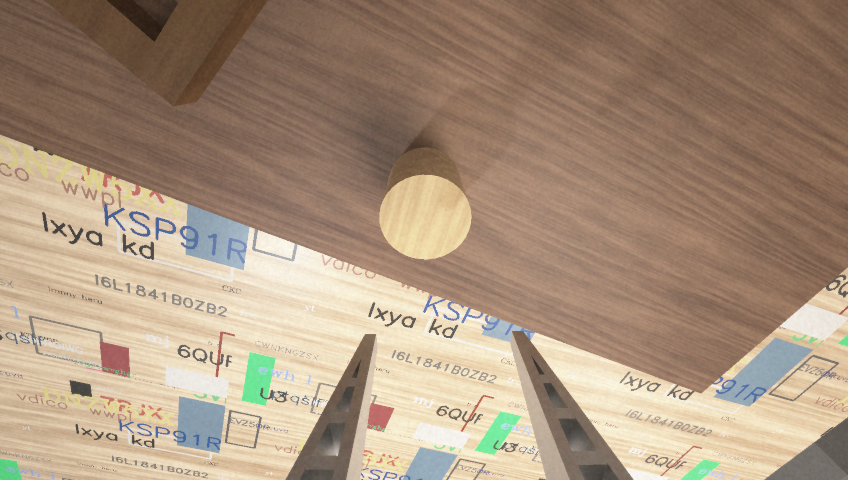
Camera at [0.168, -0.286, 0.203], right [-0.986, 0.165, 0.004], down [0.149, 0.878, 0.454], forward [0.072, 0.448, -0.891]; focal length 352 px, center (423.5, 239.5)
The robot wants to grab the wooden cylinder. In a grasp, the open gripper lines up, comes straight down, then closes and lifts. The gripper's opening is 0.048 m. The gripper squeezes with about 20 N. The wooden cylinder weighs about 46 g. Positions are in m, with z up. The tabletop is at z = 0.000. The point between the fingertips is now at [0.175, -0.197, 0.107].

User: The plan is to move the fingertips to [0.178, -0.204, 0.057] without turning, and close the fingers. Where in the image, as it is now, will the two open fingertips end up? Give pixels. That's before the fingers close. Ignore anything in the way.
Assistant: [379, 256] and [480, 254]

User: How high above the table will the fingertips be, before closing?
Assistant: 0.057 m

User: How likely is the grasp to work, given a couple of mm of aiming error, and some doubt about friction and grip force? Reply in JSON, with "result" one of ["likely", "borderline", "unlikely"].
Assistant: {"result": "unlikely"}
